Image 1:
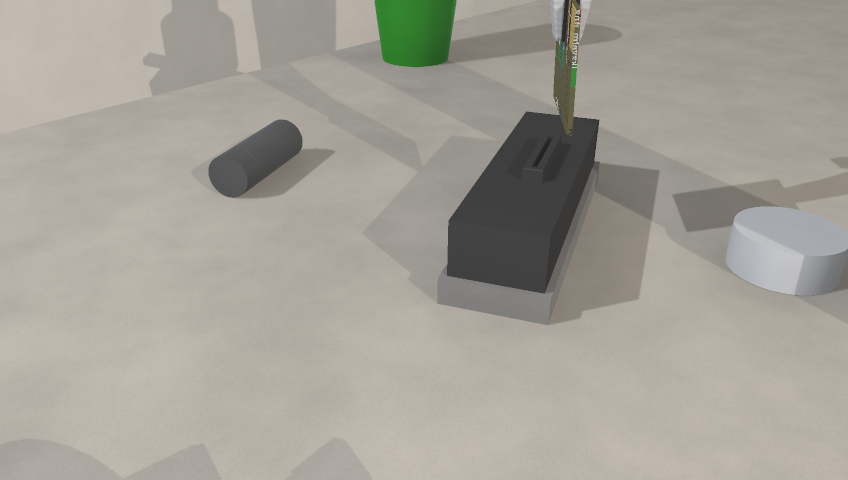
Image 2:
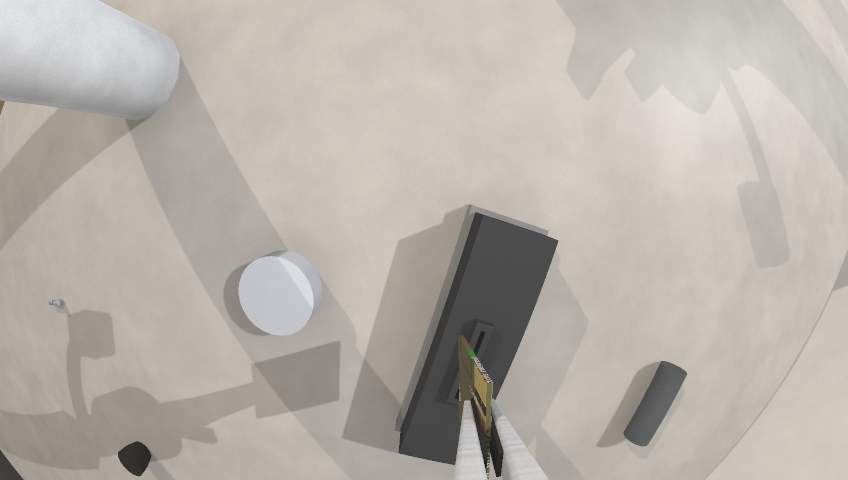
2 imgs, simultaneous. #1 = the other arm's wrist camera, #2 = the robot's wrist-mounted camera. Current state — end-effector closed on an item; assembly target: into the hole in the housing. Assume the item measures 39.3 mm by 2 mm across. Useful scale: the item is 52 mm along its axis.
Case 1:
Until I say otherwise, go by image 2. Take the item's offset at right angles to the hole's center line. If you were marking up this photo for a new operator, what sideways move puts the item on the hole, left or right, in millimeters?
Right, 4.9 mm

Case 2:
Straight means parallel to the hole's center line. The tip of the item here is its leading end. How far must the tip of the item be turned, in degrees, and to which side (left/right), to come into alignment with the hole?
5 degrees, right

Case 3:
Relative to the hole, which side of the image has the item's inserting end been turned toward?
Left

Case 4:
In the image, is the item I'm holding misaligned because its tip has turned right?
No

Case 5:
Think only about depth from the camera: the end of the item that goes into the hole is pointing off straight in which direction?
Away from the camera

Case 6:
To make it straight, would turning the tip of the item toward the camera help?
Yes

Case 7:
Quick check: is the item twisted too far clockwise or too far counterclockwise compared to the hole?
counterclockwise

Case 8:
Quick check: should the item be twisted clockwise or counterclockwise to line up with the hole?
clockwise

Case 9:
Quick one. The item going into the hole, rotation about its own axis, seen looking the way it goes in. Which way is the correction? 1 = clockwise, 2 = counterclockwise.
1

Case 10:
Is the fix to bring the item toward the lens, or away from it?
Away from the lens, 5.9 mm.

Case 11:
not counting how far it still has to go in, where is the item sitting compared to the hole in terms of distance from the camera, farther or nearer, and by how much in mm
nearer, 5.9 mm

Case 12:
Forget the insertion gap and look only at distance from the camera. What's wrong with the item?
Too close to the camera.
